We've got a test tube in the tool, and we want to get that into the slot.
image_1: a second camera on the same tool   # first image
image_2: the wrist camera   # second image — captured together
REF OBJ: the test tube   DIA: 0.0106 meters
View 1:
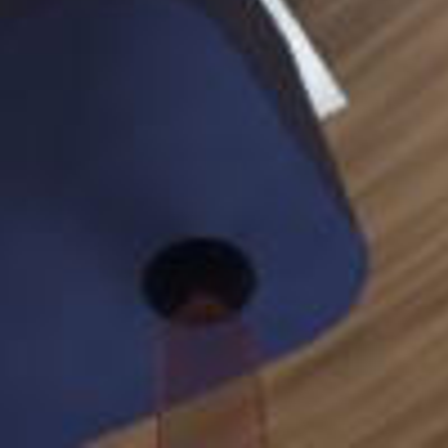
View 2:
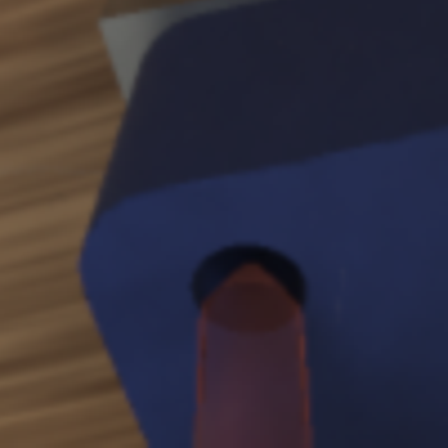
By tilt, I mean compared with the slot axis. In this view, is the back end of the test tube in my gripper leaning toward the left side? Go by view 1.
Yes
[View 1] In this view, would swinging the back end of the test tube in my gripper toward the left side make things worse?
Yes
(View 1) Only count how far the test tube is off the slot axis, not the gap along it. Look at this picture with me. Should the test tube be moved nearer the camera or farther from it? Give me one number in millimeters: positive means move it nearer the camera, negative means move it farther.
+3 mm
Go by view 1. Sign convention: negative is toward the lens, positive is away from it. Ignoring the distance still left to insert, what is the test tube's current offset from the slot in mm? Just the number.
3
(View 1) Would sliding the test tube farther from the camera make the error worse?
Yes
